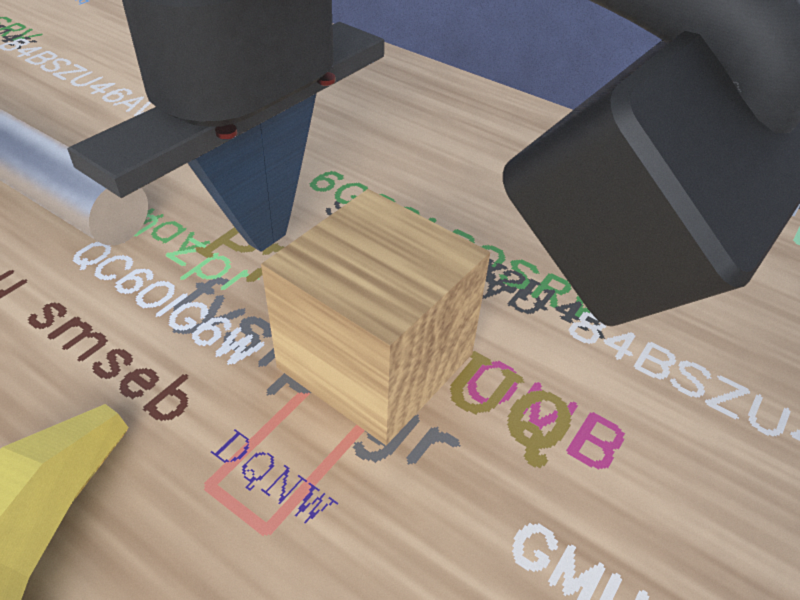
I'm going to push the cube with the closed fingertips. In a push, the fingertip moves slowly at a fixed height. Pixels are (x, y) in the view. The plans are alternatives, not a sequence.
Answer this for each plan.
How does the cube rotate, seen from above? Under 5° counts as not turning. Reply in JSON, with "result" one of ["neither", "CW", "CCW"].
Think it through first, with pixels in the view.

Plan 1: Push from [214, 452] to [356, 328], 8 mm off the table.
Center of mass: [376, 313]
Looking along the push, its line passes 7 mm left of the center of mass.
Pushing on the left turns it clockwise.
Answer: {"result": "CW"}

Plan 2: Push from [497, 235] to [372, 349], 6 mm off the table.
Center of mass: [376, 313]
The line of the push goes through the center of mass.
That leaves almost no lever to turn it.
Answer: {"result": "neither"}

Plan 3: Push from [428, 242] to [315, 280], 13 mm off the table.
Center of mass: [376, 313]
Looking along the push, its line passes 24 mm right of the center of mass.
Pushing on the right turns it counterclockwise.
Answer: {"result": "CCW"}
